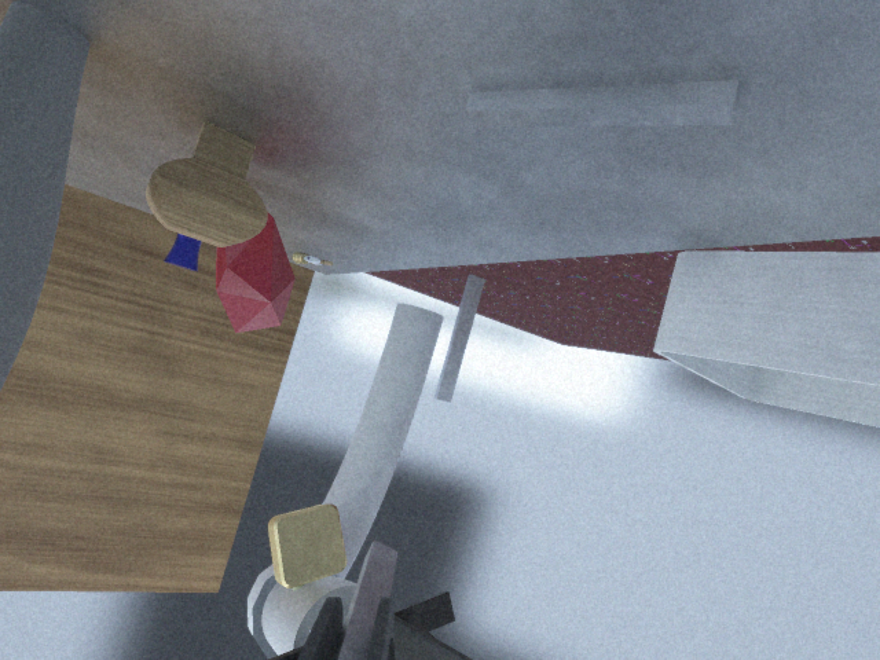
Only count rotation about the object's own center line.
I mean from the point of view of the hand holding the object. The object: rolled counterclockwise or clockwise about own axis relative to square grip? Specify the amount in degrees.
Clockwise, 27.7°
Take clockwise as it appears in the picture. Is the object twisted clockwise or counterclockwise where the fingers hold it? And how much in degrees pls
Clockwise, 27.7°
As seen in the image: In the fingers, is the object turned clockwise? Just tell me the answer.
Yes
